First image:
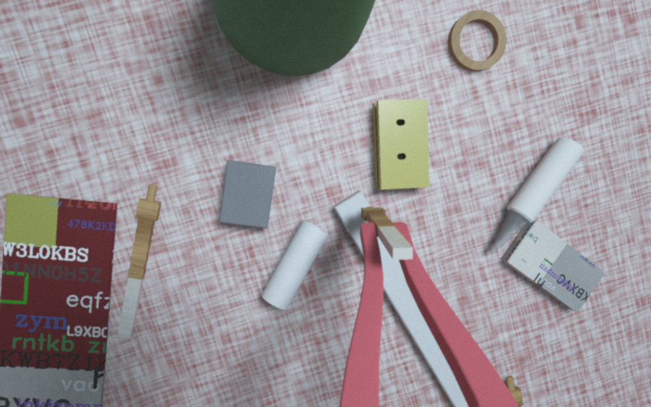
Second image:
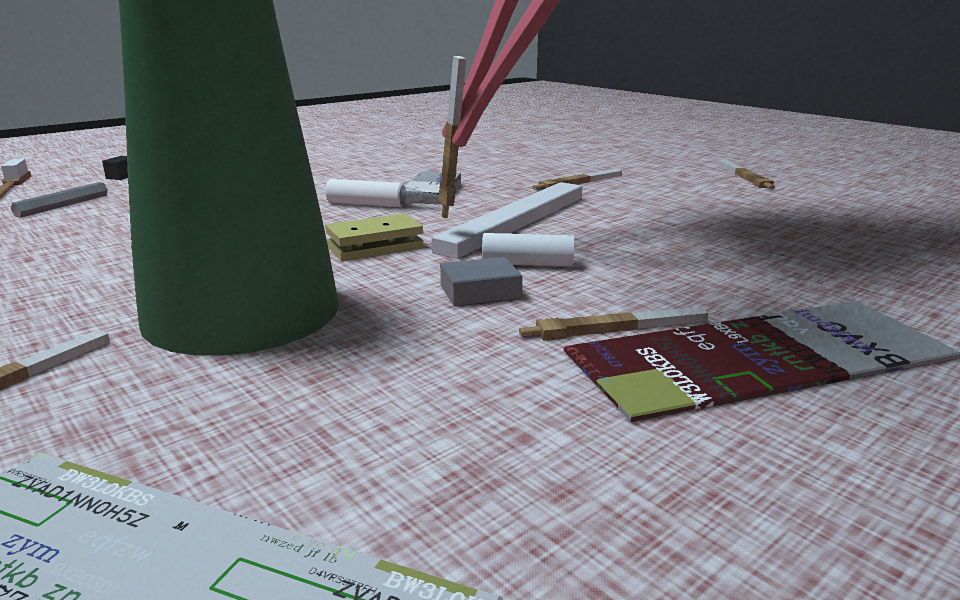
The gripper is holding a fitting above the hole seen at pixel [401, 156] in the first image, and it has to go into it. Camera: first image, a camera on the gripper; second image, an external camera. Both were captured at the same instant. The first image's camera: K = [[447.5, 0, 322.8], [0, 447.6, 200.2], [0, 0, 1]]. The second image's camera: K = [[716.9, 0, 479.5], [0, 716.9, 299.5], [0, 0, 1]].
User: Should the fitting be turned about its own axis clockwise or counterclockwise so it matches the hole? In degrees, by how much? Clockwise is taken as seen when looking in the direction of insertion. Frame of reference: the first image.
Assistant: Unclear from this view: somewhere between 5 deg clockwise and 25 deg counterclockwise. A closer look or another angle would help.

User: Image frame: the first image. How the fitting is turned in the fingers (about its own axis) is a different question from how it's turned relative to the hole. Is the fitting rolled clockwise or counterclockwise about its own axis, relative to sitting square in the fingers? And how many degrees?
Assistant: Can't tell exactly from this view: probably between 23 deg clockwise and 7 deg counterclockwise. I'd look again from closer, or from another side.

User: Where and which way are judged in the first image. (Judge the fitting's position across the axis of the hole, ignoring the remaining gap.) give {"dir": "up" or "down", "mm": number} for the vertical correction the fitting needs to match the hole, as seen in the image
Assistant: {"dir": "up", "mm": 28.3}

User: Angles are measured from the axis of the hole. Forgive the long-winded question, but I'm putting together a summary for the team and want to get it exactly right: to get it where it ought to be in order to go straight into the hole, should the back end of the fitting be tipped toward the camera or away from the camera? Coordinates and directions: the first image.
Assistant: Away

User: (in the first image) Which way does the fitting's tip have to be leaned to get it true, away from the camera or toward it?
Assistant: Toward

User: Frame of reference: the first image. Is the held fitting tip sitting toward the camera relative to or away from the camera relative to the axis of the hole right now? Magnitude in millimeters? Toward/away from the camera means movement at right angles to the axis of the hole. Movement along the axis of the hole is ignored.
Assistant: 12.6 mm toward

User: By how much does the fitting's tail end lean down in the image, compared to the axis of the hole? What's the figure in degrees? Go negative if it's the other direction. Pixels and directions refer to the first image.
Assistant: +5

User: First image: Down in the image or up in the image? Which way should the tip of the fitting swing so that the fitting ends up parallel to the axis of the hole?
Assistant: Down

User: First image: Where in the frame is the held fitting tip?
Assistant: [369, 209]

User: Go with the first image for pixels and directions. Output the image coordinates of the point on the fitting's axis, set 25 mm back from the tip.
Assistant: [377, 219]

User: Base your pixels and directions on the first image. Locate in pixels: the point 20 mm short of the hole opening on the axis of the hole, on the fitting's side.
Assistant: [414, 155]

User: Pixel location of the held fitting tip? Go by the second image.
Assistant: [444, 217]

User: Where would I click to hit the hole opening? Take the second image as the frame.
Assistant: [385, 224]

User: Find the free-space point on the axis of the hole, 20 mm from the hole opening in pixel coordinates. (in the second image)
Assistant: [383, 186]

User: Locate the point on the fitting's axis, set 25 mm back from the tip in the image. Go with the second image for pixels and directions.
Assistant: [449, 168]

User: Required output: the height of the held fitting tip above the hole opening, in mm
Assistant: 5.5

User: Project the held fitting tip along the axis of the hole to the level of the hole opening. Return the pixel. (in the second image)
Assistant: [444, 227]

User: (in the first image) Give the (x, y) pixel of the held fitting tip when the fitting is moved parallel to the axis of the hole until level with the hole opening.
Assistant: [367, 207]

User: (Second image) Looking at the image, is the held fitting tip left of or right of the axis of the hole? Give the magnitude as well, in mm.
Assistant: 29.9 mm right

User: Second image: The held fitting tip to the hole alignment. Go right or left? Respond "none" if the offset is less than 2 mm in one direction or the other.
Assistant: Left
